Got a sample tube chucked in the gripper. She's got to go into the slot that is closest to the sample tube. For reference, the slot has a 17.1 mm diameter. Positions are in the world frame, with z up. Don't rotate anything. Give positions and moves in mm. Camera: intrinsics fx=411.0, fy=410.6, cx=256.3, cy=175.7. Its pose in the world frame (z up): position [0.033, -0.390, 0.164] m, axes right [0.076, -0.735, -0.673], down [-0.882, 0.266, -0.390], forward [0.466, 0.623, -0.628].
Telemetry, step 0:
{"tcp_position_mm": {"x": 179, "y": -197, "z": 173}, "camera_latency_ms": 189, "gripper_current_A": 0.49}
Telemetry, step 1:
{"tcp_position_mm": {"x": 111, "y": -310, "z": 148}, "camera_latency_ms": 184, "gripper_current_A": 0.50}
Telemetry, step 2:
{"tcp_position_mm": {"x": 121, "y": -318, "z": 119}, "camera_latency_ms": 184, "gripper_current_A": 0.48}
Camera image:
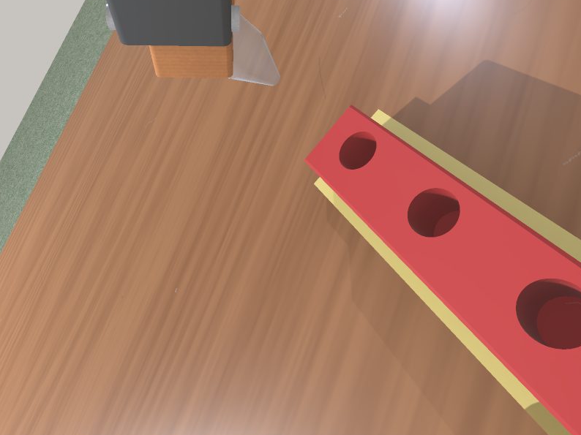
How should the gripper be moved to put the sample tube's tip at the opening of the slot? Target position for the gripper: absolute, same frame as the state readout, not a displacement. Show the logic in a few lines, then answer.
Now at {"x": 121, "y": -318, "z": 119}
Move by {"x": 1, "y": 2, "z": -53}
x: 121 + 1 = 122
y: -318 + 2 = -316
z: 119 - 53 = 66
Answer: {"x": 122, "y": -316, "z": 66}

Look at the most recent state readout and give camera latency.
184 ms

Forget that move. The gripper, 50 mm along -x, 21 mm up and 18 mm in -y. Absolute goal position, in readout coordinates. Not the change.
{"x": 71, "y": -336, "z": 140}
